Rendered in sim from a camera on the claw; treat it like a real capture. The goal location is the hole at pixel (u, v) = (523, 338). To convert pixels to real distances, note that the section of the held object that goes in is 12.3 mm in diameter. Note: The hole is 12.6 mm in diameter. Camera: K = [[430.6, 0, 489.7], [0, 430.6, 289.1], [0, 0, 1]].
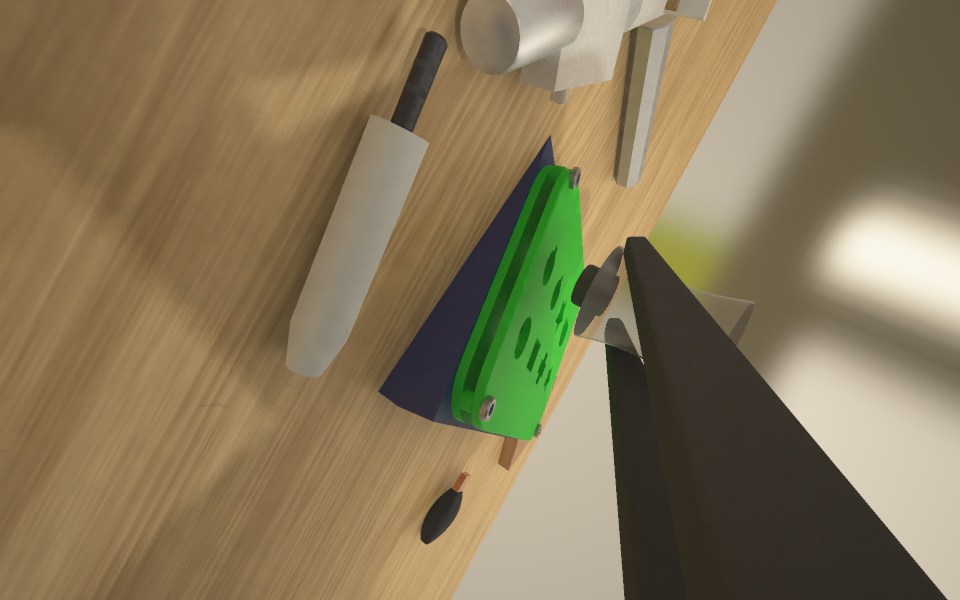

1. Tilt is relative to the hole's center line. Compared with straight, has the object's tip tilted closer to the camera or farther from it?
Farther from the camera.
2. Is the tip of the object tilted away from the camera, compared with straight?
Yes
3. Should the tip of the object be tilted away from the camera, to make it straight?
No
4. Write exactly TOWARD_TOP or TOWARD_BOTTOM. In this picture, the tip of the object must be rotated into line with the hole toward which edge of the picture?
TOWARD_BOTTOM
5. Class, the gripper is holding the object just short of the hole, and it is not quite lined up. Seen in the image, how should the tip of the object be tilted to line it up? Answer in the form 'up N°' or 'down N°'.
down 10°
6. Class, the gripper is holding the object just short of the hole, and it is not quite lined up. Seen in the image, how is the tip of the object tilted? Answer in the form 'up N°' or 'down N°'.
up 10°
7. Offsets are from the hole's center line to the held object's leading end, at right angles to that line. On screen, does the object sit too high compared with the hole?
Yes
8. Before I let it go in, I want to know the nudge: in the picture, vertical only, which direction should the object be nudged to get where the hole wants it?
Down
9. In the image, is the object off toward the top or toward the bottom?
Top
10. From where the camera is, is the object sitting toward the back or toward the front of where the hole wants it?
back
